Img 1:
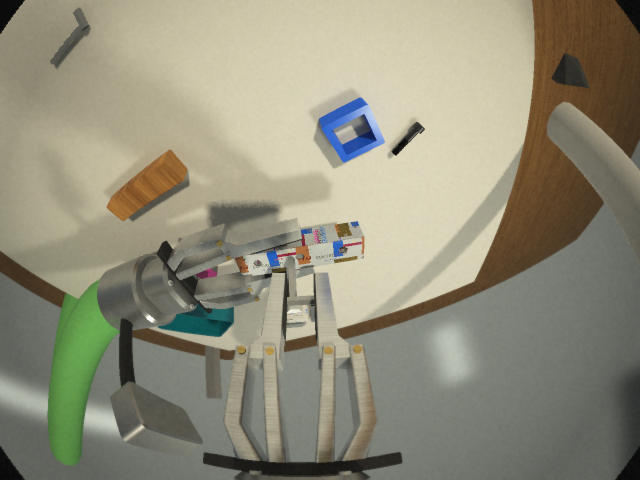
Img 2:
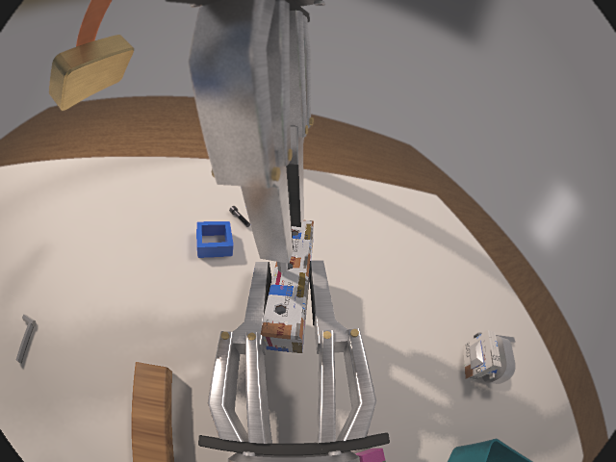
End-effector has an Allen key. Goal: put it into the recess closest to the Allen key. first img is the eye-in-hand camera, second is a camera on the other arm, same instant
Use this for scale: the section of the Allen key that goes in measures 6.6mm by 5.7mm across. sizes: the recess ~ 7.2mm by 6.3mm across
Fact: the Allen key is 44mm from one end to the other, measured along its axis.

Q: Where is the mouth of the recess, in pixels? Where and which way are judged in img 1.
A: (299, 257)

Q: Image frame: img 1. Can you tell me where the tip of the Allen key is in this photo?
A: (290, 259)

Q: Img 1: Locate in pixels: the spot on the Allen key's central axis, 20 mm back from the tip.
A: (291, 278)

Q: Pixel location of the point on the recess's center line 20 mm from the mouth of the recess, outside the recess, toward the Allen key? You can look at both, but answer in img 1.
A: (301, 275)

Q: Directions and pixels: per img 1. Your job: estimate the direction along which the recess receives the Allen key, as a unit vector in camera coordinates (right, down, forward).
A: [-0.12, -0.61, 0.78]

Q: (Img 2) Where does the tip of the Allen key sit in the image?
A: (283, 269)

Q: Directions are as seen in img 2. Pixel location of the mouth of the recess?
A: (288, 265)

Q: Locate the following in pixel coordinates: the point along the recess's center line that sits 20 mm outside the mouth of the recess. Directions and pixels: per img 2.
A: (286, 243)

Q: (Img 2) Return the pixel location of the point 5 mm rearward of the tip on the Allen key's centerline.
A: (282, 264)

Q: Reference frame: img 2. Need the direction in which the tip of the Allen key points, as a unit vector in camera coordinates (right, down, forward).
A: [-0.01, 0.76, 0.65]

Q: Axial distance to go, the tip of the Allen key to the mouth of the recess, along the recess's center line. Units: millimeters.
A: 3.1 mm

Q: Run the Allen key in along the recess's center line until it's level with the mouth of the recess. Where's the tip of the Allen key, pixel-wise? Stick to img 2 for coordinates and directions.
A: (283, 272)

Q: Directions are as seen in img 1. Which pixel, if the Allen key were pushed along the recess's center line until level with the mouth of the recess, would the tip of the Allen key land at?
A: (290, 256)

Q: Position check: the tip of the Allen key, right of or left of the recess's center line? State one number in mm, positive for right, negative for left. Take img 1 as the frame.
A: -7.1

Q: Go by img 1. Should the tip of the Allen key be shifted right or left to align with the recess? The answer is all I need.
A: Right

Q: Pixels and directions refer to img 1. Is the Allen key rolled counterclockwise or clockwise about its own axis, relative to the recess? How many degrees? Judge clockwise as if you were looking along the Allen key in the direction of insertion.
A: Unclear from this view: probably between 16 deg clockwise and 12 deg counterclockwise. I'd look again from closer, or from another side.

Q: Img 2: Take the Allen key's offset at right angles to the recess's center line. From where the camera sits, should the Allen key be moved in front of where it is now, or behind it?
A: behind

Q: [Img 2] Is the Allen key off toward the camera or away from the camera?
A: toward the camera
